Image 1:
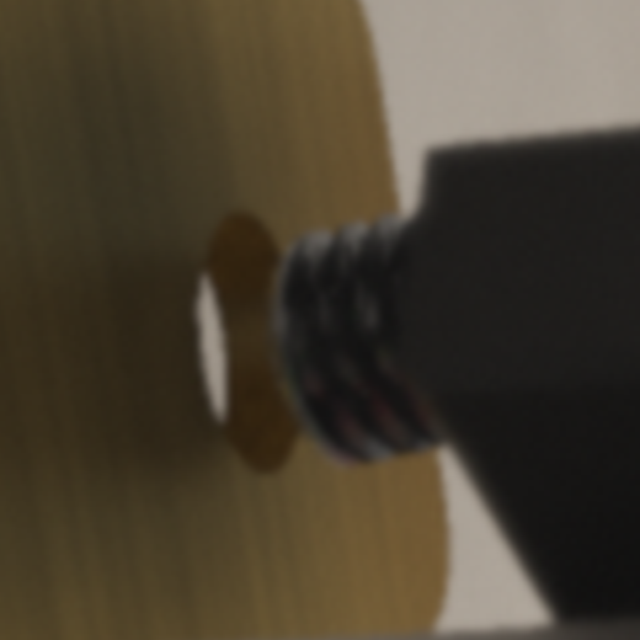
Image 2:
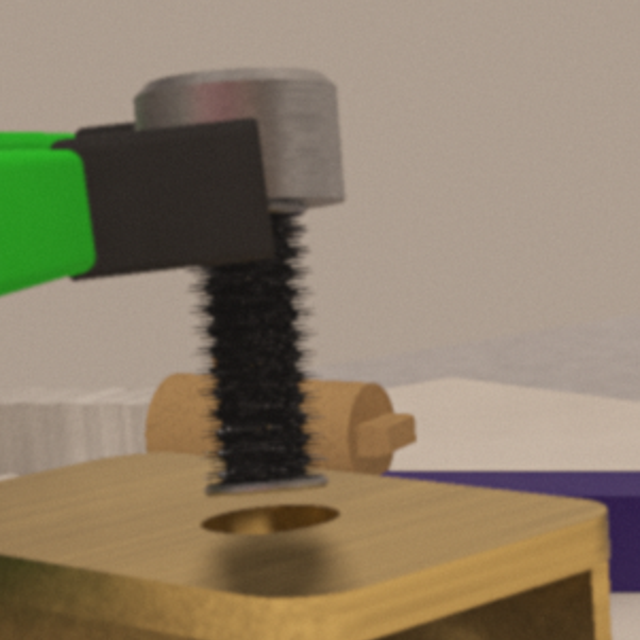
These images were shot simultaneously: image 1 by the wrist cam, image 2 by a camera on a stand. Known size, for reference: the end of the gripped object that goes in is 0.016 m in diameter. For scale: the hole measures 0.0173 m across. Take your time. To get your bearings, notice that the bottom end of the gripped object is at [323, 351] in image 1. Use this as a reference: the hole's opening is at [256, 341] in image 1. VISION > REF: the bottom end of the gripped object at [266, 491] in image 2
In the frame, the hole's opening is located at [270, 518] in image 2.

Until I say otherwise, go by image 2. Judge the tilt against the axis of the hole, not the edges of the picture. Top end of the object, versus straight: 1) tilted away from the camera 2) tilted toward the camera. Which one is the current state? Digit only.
1
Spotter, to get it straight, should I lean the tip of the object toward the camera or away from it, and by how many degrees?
Away from the camera, 9°
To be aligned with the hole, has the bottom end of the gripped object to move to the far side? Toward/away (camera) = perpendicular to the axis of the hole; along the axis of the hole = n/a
Yes
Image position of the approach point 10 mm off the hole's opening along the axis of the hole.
[264, 439]
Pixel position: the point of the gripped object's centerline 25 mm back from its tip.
[250, 288]
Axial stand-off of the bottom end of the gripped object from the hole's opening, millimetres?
3.9 mm
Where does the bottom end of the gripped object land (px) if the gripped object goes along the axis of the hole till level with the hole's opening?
[269, 521]
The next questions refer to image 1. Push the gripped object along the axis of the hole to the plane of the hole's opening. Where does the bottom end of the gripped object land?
[266, 358]
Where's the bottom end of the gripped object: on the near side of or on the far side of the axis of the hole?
Far side
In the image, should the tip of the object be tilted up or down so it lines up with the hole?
up
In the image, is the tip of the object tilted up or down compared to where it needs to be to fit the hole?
down
